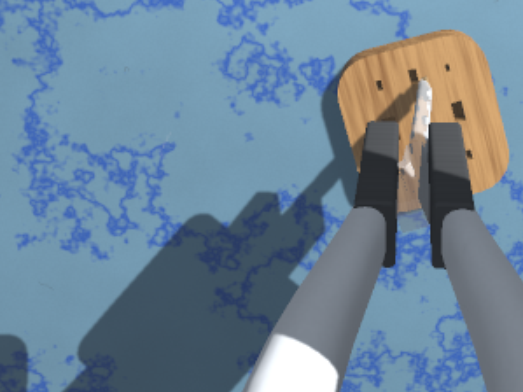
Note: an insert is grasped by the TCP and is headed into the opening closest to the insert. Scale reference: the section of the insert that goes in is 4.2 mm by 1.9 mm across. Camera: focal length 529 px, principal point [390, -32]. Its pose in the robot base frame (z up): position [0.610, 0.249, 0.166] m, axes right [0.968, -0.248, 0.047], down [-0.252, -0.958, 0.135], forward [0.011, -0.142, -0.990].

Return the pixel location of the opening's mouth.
[413, 76]

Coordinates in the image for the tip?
[426, 82]

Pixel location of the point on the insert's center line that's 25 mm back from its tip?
[421, 124]

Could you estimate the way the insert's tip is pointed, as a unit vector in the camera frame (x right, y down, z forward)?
[0.12, -0.23, 0.97]

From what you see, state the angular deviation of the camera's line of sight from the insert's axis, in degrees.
25

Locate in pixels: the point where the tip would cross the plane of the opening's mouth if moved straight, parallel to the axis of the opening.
[425, 79]

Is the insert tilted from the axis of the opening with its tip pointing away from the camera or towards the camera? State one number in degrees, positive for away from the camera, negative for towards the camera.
-3

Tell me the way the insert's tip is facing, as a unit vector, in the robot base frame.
[0.18, 0.05, -0.98]

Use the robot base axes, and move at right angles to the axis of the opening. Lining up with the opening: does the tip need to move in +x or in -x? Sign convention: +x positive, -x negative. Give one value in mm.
-3.3

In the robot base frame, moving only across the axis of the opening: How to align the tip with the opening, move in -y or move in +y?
+y

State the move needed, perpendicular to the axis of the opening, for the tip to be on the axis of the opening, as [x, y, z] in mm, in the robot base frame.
[-3.3, 1.9, 0.0]

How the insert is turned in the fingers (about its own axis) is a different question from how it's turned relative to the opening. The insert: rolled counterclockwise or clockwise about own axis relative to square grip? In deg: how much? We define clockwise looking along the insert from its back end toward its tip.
Can't tell exactly from this view: somewhere between 10° counterclockwise and 42° counterclockwise. I'd look again from closer, or from another side.

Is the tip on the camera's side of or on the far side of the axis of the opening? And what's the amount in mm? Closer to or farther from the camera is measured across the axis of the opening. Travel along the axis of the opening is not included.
2.0 mm to the far side

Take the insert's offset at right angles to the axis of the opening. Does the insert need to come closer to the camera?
Yes.

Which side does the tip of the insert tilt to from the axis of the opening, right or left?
Right

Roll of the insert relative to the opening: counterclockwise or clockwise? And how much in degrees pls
Unclear from this view: probably between 5° clockwise and 27° counterclockwise. I'd look again from closer, or from another side.

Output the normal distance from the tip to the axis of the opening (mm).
3.8
